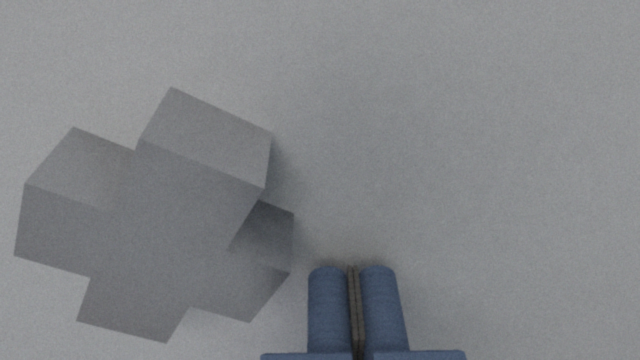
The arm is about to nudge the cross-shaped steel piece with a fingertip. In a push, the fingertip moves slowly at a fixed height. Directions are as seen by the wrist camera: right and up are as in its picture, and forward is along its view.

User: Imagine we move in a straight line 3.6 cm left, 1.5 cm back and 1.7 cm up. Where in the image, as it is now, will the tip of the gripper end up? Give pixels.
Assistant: (227, 236)

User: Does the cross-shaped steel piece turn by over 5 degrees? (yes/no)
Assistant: no
